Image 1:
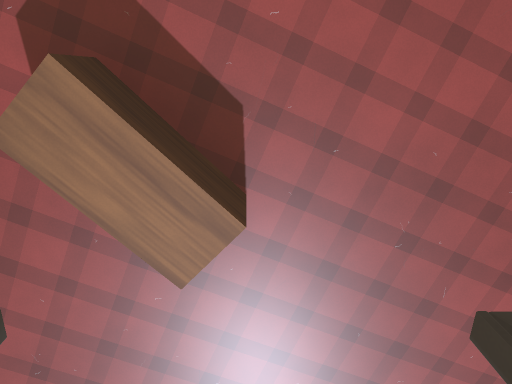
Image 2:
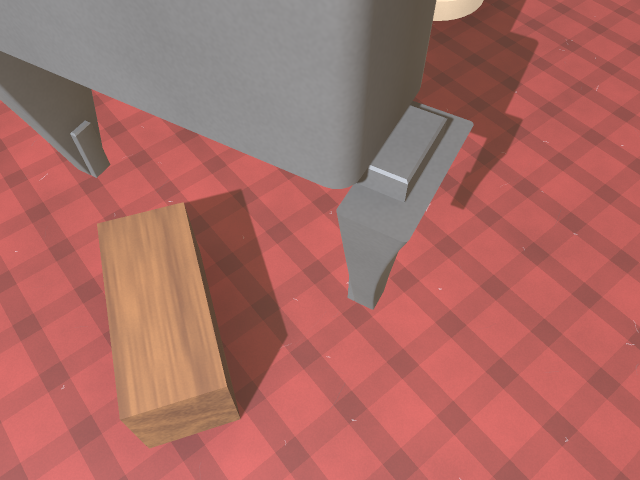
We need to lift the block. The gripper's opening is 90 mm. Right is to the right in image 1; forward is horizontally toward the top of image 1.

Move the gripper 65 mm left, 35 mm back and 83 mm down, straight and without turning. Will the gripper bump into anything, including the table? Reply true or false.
false
